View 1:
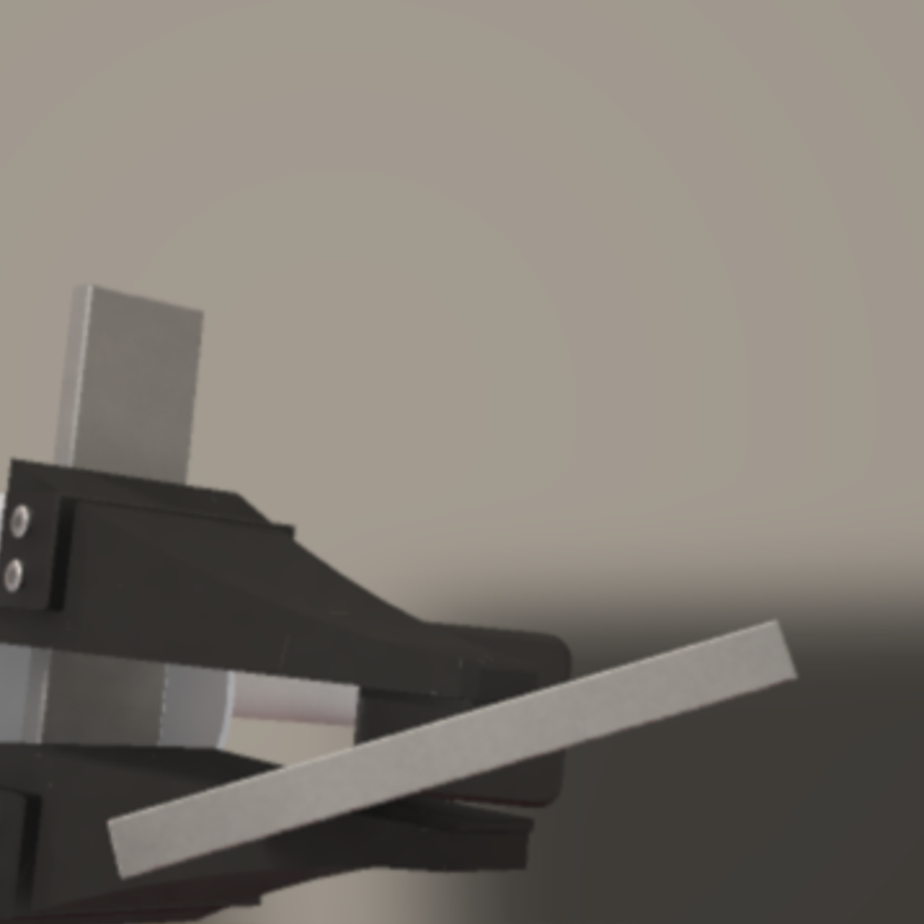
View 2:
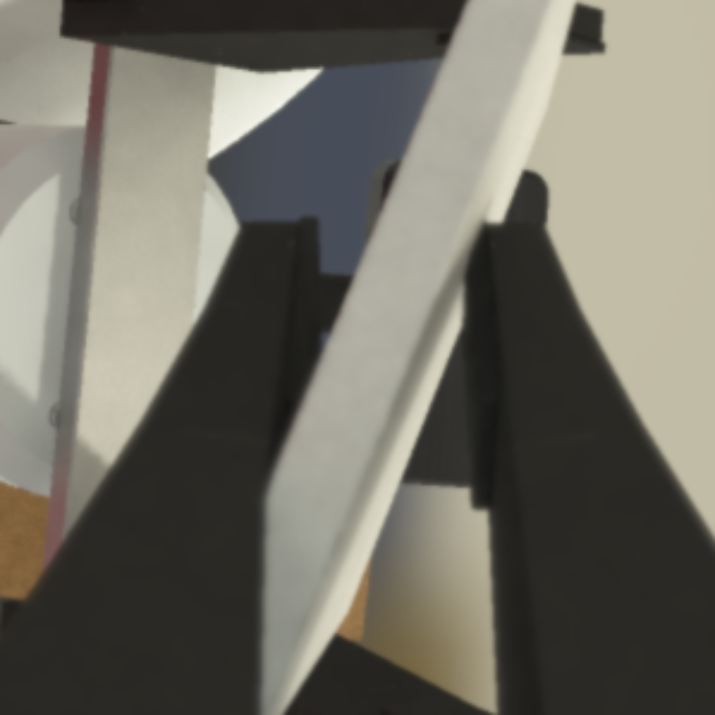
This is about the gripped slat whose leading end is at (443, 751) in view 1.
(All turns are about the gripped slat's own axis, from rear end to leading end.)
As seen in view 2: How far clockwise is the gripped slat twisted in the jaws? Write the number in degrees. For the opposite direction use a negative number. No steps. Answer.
22

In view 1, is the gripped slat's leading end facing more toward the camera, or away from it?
Toward

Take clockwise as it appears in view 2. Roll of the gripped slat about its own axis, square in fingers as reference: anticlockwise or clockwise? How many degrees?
22 degrees clockwise

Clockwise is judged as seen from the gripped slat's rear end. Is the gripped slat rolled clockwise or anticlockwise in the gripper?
Clockwise
